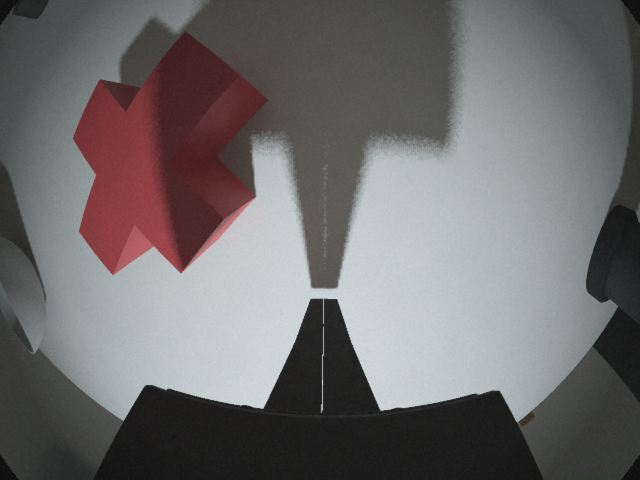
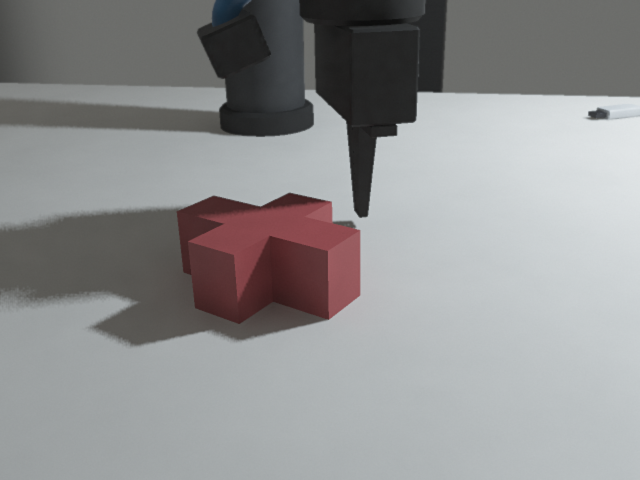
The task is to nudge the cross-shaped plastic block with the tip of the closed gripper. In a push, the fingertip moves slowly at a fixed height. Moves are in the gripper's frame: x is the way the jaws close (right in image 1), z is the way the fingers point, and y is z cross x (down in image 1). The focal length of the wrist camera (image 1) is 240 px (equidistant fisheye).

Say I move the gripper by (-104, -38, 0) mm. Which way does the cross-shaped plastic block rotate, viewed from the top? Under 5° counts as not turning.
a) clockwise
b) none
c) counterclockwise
a

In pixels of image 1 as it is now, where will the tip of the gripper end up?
(127, 226)

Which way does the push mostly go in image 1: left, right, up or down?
left

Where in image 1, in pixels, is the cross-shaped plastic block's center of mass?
(156, 163)

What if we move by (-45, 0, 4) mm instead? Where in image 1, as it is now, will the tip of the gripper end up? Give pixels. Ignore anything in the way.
(235, 293)

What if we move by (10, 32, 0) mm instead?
(340, 348)
